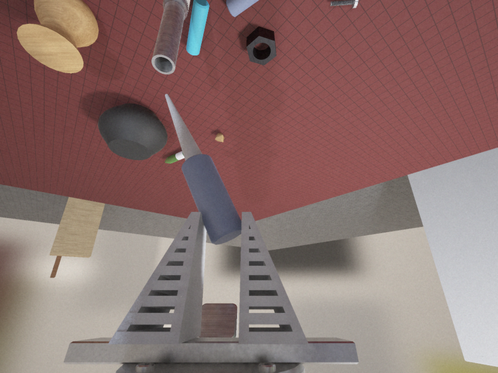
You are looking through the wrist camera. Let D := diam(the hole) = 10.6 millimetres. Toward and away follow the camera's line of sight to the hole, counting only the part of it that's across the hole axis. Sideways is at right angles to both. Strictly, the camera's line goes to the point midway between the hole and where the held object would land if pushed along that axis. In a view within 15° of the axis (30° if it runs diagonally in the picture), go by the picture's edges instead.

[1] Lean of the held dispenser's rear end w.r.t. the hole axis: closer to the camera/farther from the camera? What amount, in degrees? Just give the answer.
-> 13° closer

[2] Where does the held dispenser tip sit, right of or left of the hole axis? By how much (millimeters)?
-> 4.9 mm right

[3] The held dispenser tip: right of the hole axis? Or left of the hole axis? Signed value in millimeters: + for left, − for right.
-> -4.9

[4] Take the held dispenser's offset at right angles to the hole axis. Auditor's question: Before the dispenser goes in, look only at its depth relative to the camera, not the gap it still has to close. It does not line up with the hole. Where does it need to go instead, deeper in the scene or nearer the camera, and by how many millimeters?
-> Nearer the camera, 3.4 mm

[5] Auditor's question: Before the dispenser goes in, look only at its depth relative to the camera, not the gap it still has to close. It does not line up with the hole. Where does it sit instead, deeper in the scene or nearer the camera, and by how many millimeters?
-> Deeper in the scene, 3.4 mm

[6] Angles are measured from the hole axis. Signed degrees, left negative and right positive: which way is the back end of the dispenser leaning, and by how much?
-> +22°

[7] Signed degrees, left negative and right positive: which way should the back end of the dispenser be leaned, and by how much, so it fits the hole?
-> -22°

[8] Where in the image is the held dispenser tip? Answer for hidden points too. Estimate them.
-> [166, 95]

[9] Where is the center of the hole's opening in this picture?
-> [163, 64]

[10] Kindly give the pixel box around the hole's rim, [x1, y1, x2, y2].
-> [154, 57, 172, 72]

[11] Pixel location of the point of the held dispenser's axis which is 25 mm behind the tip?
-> [179, 125]

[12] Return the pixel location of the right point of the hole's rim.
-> [172, 68]

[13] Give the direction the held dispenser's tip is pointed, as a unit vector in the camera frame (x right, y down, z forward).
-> [-0.43, -0.82, 0.37]

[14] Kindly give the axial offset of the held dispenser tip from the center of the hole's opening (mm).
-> 19.1

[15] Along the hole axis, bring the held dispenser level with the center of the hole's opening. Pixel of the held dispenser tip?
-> [170, 72]
